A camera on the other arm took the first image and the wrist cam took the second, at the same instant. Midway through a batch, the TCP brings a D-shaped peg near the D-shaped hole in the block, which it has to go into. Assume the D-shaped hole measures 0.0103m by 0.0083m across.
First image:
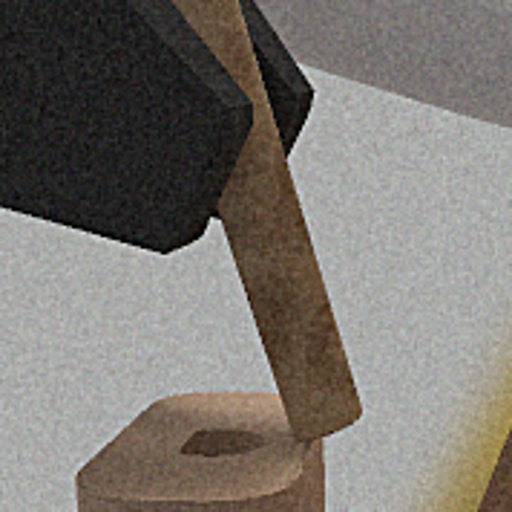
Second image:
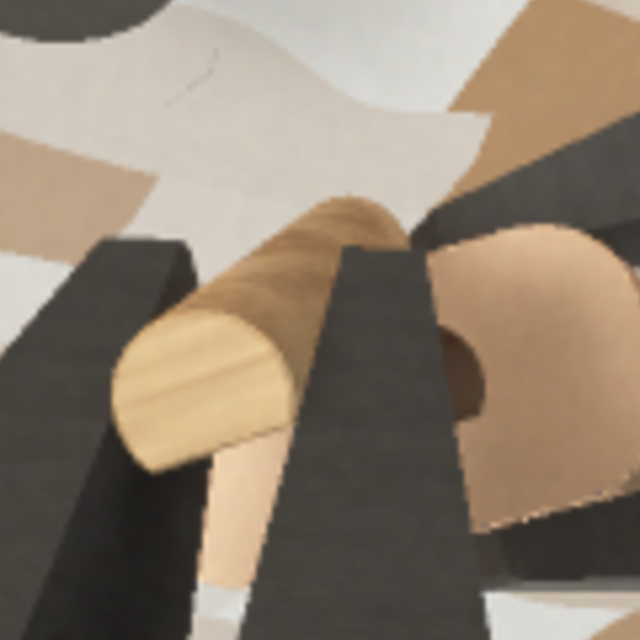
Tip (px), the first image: (321, 425)
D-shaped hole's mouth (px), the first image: (216, 442)
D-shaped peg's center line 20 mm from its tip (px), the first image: (260, 236)
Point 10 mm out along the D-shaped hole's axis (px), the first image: (211, 346)
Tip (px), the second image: (349, 257)
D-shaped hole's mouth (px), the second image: (418, 390)
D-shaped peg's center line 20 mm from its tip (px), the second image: (299, 306)
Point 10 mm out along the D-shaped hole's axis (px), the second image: (383, 384)
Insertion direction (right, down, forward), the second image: [0.19, 0.10, 0.98]
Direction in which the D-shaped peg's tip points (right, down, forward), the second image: [0.07, -0.17, 0.98]
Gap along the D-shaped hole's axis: 1 mm
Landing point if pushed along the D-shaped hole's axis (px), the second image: (355, 259)
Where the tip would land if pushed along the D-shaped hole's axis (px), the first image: (321, 438)
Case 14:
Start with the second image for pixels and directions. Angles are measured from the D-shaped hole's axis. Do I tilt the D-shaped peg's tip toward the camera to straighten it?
Yes.
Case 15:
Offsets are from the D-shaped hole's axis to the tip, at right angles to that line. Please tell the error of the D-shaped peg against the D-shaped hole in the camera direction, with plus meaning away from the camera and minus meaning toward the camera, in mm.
+8 mm
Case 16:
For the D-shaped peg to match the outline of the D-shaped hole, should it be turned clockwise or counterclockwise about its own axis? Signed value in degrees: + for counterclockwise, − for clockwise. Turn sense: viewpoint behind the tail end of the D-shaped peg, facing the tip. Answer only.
-4
